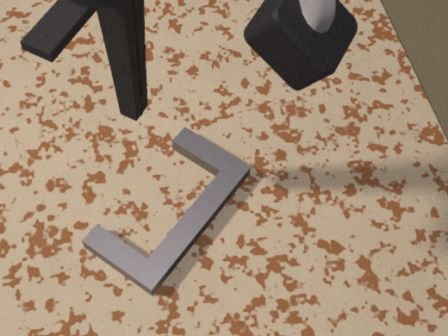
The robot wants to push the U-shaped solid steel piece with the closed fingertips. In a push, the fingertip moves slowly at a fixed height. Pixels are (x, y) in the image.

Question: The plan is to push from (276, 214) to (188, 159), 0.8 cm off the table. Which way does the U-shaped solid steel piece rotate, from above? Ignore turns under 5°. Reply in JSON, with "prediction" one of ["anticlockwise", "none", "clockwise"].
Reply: {"prediction": "anticlockwise"}
